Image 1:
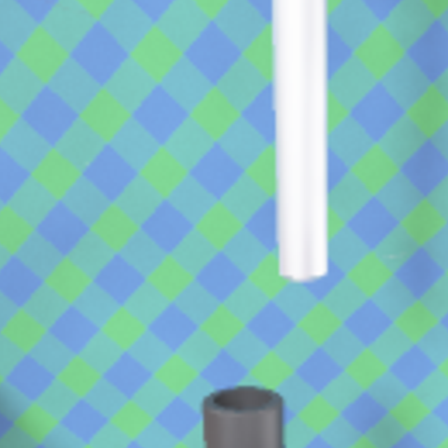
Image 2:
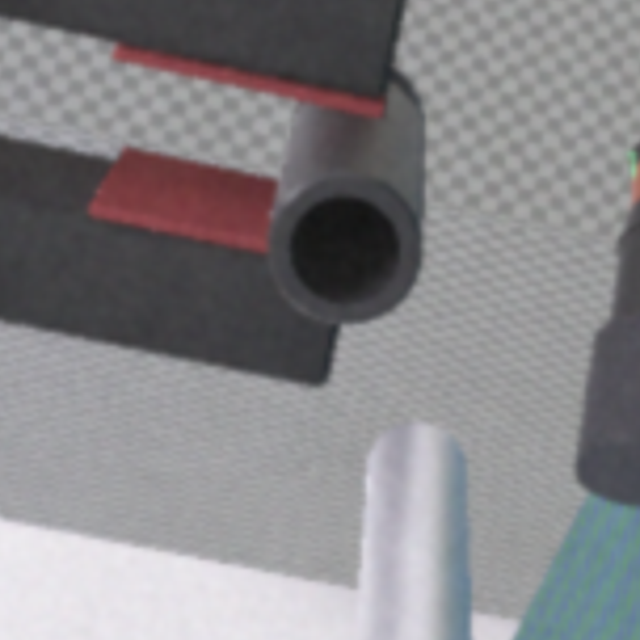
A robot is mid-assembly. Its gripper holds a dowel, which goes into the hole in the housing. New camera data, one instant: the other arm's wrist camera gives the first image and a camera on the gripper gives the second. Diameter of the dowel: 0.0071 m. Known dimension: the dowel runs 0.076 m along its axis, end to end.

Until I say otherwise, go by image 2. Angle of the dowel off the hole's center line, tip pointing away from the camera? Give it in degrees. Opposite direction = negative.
0
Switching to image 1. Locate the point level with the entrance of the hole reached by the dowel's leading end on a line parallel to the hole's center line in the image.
(304, 379)
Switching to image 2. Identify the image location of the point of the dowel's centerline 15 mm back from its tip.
(415, 550)
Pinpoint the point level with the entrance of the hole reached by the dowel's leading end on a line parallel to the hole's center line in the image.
(418, 389)
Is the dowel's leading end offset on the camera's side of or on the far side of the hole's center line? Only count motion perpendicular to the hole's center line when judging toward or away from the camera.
far side
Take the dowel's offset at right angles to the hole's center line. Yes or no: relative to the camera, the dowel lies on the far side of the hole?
Yes
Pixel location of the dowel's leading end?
(417, 464)
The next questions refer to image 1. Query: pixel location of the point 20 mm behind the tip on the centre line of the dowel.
(301, 128)
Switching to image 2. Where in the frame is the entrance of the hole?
(344, 250)
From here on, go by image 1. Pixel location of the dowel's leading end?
(303, 277)
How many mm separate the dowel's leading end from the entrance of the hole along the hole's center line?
15.5 mm
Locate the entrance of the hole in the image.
(242, 399)
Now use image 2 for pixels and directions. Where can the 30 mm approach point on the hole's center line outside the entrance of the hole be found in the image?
(328, 389)
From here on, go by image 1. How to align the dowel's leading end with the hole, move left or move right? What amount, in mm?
9.3 mm left
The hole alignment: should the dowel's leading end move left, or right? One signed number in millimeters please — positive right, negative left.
-9.3
